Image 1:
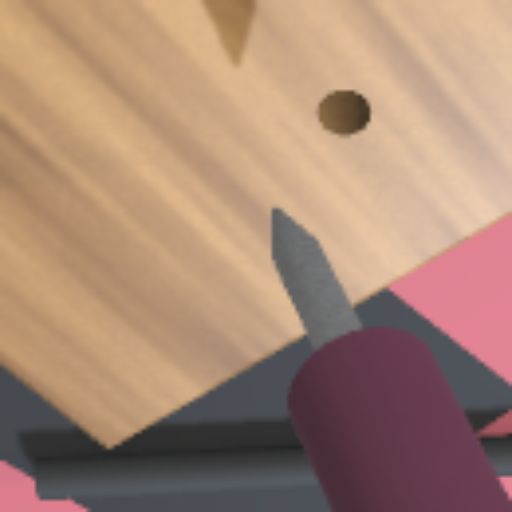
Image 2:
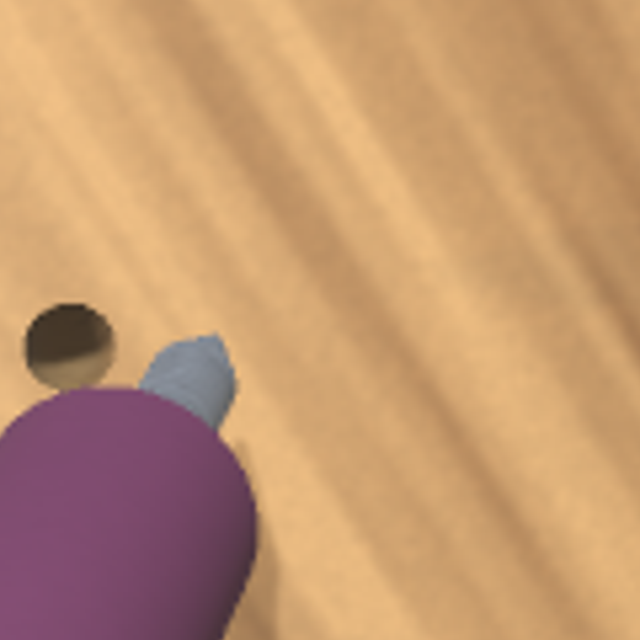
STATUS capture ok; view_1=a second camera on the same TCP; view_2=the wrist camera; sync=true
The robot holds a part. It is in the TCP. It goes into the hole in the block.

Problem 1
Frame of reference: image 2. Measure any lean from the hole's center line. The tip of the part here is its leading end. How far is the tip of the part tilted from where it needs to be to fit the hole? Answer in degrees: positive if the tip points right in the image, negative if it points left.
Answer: +14.9°

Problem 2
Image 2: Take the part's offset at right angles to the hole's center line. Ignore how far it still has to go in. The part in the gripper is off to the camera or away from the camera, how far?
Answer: To the camera, 2 mm.

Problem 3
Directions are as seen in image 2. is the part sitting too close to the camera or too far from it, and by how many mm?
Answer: too close to the camera, 2 mm

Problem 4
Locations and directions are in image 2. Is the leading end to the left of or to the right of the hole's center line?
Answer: Right

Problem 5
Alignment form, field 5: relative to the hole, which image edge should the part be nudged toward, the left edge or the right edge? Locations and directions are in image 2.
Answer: Left edge
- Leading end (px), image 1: (275, 210)
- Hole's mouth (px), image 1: (344, 112)
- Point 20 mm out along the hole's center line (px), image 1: (357, 279)
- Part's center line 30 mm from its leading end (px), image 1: (402, 470)
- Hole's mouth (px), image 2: (69, 347)
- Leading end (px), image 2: (215, 340)
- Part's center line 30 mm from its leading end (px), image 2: (68, 609)
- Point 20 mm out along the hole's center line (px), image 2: (95, 504)
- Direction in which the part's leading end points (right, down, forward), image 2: [0.23, -0.42, 0.88]
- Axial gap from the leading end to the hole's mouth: 8 mm
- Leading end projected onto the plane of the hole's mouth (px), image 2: (200, 284)
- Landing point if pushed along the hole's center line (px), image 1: (273, 147)

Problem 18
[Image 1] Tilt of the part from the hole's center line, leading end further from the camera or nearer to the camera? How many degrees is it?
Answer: Further, 1.5°
